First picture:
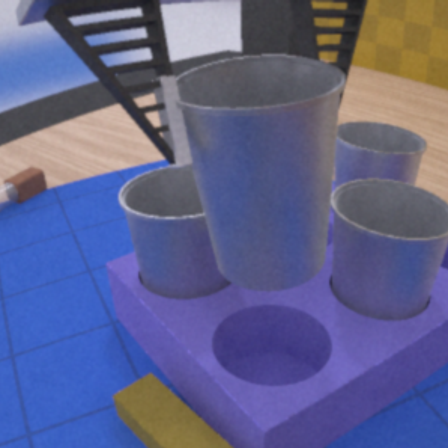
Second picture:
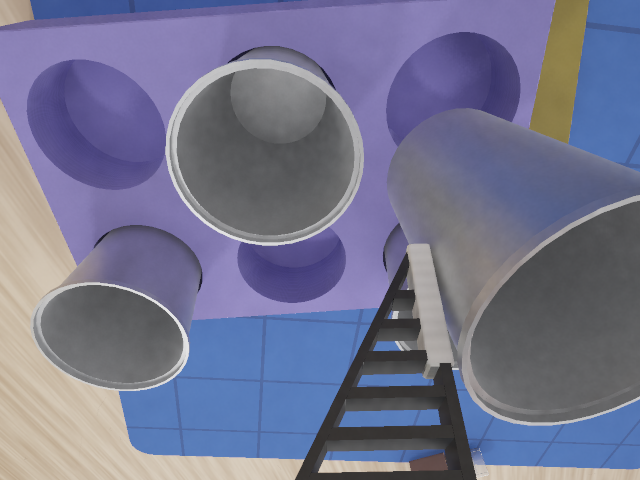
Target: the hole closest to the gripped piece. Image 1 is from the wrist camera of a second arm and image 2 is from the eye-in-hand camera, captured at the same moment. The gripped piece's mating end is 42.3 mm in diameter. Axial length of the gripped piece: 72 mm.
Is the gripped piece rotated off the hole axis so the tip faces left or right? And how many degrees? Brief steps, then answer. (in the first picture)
Tip at [270, 255]
50 mm back along its center line: [261, 138]
If it were straight, that would be at [273, 133]
The difference has a component of 12.4 px left
At about 2.99 px/mm, that's 12.4 / 2.99 = 4.1 mm
Its tail end leans asin(4.1 / 50) = 5° that way, so its tip points right
So: 5 degrees right

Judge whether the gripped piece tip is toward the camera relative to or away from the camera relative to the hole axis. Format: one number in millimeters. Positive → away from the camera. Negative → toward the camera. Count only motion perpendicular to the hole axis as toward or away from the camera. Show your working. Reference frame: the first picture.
The first picture: tip at [270, 255], hole at [272, 341]
The second picture: tip at [450, 174], hole at [452, 105]
Let g be the gap along the axis, d the offset away from the first picture's camera, and s the offset to the right in the first picture
s ≈ -1.7 mm
In the first picture it looks 33.4 mm out along the axis: 0.74 g + 0.67 d = 33.4
In the second picture it looks 15.1 mm across the axis (down is positive): 1.0 d + 0.06 s = 15.1
Solving: g = 31.4 mm, d = 15.2 mm
So: 15.2

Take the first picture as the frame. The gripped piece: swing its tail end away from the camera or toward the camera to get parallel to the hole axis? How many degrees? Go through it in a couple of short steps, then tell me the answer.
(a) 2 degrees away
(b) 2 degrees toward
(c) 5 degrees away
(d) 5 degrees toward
If it were straight, the gripped piece would be seen about 58° from end-on
It's seen about 53° from end-on
Its tail end leans 58 - 53 = 5° toward the camera, so its tip points away from the camera
So: c

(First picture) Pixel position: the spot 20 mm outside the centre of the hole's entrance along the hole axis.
[273, 302]

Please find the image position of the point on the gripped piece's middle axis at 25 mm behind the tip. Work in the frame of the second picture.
[487, 210]

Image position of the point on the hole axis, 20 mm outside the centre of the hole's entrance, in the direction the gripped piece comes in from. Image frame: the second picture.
[470, 122]

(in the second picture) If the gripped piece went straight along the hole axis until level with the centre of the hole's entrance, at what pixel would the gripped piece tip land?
[427, 140]

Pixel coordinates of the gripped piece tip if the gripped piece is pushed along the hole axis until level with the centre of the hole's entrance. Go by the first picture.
[268, 317]
